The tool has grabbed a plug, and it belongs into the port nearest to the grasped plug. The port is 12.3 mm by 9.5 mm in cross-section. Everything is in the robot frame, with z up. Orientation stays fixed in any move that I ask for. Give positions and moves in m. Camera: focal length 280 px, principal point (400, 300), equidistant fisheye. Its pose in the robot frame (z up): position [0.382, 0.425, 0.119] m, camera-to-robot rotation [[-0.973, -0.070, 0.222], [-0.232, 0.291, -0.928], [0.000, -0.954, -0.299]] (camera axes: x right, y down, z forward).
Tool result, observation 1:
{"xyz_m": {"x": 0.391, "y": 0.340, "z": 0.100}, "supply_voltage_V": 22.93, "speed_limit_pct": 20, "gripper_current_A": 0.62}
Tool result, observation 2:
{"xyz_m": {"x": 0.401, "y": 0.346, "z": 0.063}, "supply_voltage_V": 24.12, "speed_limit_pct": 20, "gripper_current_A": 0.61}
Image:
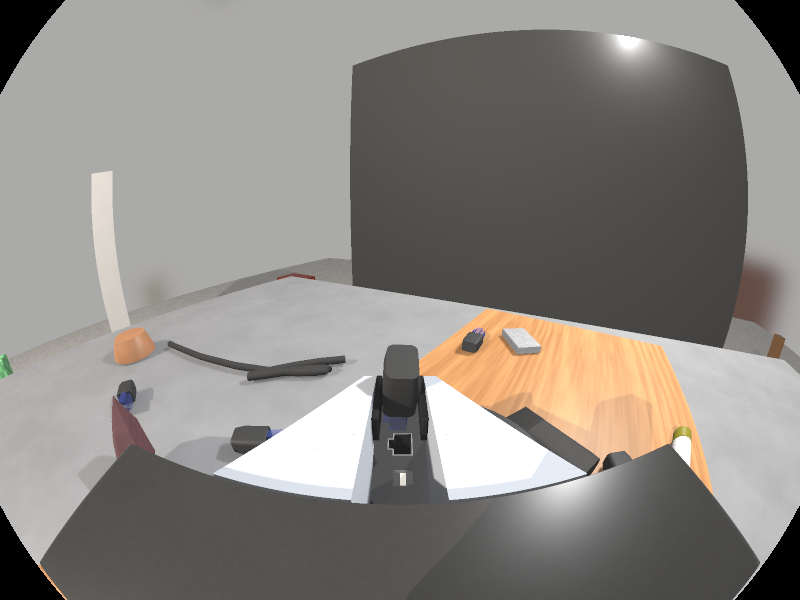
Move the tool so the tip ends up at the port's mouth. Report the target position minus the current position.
{"x": -0.002, "y": 0.000, "z": -0.014}
